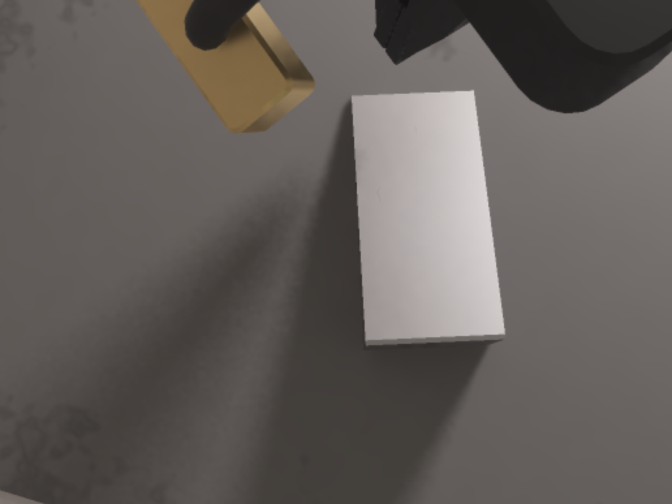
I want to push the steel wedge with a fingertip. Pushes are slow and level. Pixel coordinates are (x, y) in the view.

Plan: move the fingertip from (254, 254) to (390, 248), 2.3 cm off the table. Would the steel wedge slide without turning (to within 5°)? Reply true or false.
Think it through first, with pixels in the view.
In the view, it goes mostly right.
The center of mass is at (424, 251).
The push's line passes through the center of mass.
Pushing right, through the center of mass, slides it with almost no turn.
Answer: true
